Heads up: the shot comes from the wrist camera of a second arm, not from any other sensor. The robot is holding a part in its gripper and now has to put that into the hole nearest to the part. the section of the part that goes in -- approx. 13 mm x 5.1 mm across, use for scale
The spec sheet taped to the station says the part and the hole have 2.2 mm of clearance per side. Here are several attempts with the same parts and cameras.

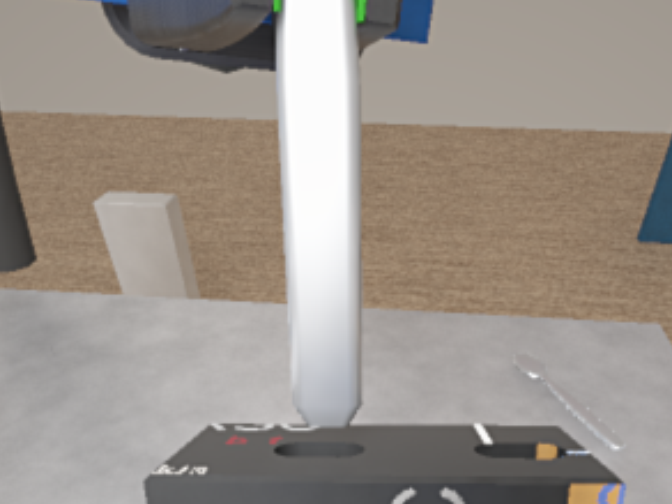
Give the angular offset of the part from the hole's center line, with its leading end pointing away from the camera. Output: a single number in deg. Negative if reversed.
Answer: 0
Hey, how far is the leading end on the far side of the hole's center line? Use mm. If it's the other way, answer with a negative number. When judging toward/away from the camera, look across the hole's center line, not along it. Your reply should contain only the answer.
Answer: -1
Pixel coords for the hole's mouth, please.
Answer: (319, 449)
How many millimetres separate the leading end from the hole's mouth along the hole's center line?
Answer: 5 mm

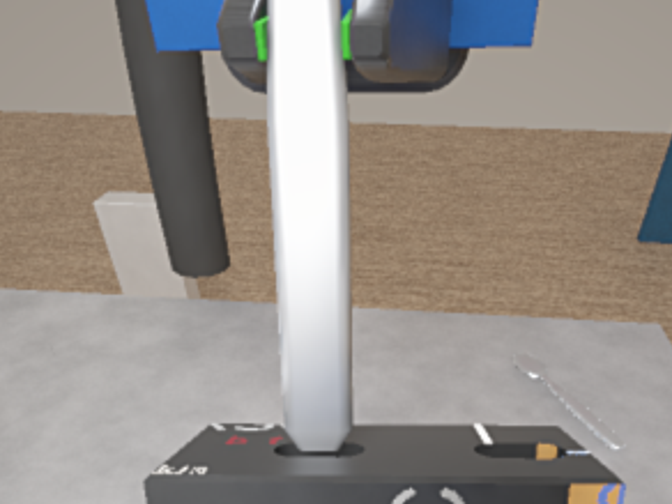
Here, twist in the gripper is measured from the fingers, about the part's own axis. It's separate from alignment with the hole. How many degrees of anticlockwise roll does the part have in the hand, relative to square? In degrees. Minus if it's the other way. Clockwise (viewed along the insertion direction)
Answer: 0
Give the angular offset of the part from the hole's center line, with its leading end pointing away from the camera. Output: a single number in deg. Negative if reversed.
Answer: 0
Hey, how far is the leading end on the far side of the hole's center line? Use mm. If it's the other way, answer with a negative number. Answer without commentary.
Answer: 0
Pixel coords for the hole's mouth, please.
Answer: (319, 449)
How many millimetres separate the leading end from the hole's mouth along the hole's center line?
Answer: 0 mm

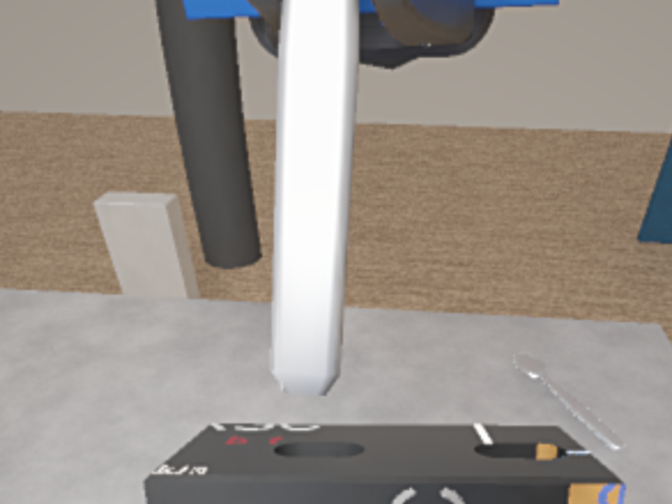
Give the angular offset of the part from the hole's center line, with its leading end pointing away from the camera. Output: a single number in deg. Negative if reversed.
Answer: -3
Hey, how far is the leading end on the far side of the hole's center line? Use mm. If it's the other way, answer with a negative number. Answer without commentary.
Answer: +1
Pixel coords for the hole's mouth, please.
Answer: (319, 449)
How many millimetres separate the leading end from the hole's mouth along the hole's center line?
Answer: 11 mm

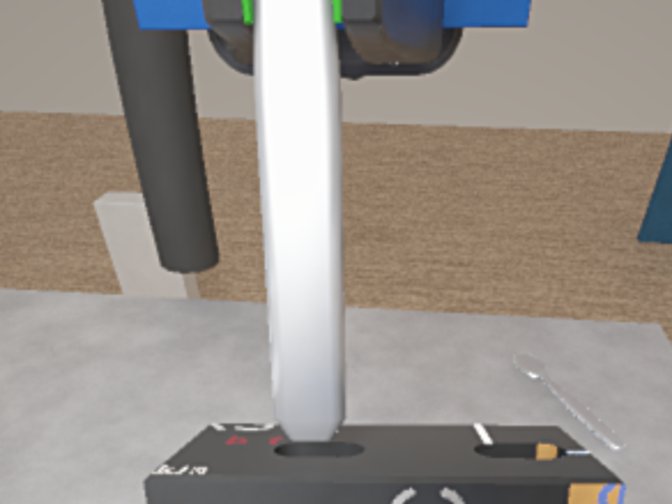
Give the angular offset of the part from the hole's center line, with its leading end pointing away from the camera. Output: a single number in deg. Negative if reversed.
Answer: 0
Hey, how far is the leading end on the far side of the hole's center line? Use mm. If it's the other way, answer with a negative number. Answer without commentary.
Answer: -4
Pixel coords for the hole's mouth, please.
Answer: (319, 449)
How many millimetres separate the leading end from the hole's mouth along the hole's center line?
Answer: 3 mm

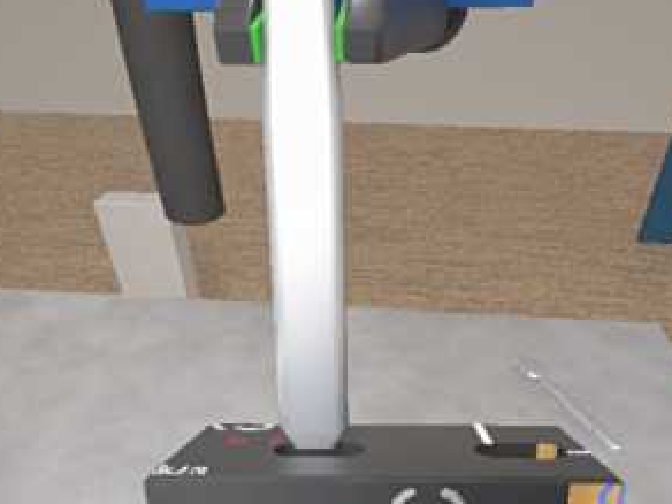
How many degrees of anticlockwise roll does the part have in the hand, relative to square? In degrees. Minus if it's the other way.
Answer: 0
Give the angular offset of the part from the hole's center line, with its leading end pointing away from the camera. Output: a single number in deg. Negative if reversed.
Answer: 0
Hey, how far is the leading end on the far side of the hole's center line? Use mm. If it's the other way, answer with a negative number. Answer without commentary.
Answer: +1
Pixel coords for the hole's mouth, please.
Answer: (319, 449)
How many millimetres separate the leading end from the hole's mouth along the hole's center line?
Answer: 0 mm

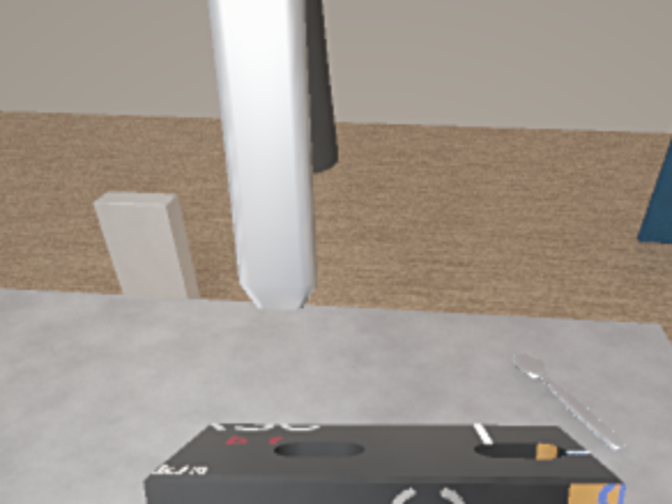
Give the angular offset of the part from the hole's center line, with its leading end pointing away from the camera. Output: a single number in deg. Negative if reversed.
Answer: +8
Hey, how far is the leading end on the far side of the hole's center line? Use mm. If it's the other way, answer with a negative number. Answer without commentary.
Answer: -3
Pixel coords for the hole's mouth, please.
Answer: (319, 449)
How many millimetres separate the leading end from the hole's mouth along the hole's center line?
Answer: 26 mm

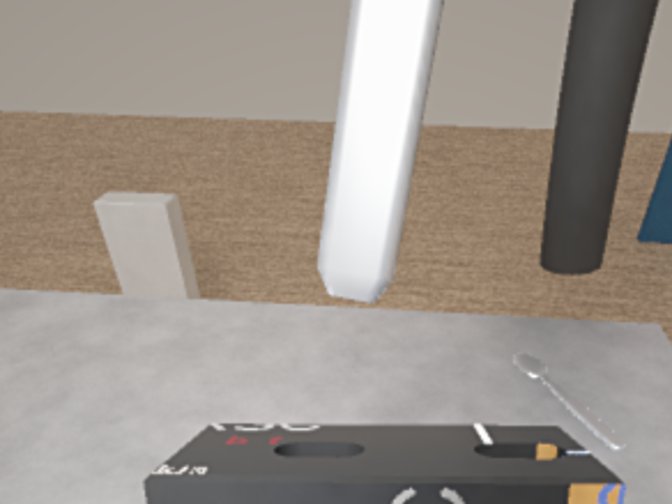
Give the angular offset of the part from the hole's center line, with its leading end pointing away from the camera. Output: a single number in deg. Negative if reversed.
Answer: +2
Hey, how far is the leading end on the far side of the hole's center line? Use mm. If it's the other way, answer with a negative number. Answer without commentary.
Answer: -5
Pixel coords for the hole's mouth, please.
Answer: (319, 449)
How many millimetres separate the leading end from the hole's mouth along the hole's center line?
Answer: 28 mm

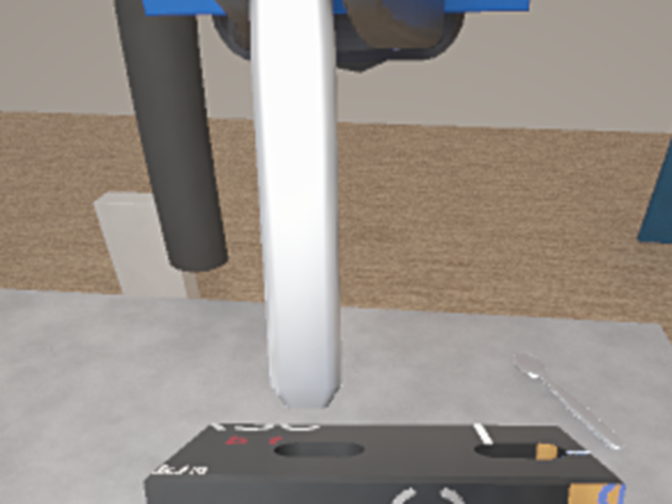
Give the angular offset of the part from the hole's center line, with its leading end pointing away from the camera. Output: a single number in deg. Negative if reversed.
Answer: 0
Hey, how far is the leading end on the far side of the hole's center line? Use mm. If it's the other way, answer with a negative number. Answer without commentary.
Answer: -1
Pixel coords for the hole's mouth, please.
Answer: (319, 449)
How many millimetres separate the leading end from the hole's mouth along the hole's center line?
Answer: 9 mm
